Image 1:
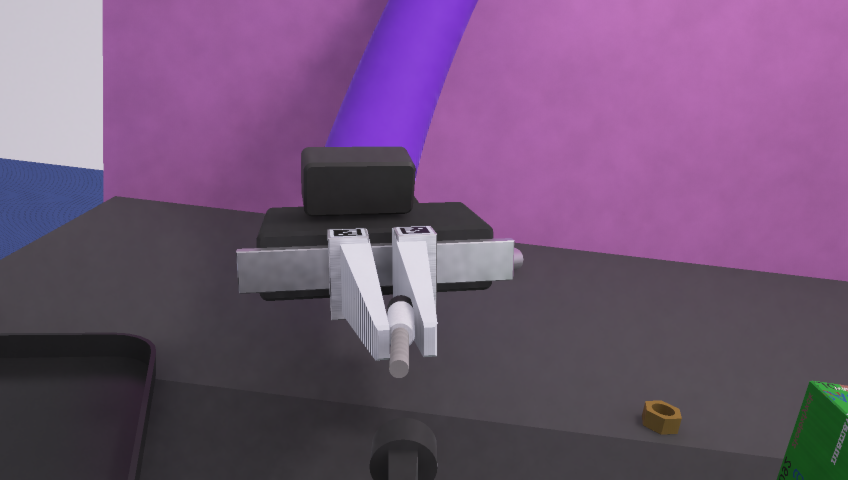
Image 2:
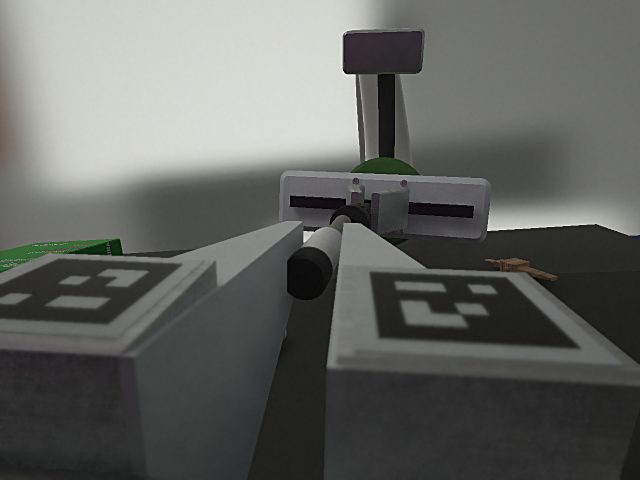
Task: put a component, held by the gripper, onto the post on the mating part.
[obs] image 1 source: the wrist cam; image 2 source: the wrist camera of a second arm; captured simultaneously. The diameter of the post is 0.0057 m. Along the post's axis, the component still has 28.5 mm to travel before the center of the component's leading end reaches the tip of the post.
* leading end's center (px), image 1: (404, 444)
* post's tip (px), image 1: (398, 369)
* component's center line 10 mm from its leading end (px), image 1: (403, 471)
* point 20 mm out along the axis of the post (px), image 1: (397, 401)
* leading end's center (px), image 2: (348, 225)
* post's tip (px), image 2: (342, 223)
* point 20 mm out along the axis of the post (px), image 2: (351, 212)
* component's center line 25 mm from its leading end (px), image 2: (357, 219)
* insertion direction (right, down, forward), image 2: [-0.21, 0.25, -0.94]
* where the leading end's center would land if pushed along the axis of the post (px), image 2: (336, 244)
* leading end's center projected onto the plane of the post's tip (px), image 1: (405, 391)
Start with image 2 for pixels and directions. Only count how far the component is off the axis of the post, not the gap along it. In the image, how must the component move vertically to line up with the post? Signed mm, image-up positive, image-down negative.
+7 mm
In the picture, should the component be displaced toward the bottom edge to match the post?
No
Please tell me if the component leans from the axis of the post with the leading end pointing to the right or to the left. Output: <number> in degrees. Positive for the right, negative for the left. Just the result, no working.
-1.1
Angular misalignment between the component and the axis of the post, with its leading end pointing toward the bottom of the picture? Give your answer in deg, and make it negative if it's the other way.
-6.6
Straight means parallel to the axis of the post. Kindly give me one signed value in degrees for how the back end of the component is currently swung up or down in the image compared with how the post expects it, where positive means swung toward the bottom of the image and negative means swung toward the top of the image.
+6.6°
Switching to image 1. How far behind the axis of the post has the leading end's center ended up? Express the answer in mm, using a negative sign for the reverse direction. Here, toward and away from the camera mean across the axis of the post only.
7
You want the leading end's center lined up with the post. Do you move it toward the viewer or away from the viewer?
toward
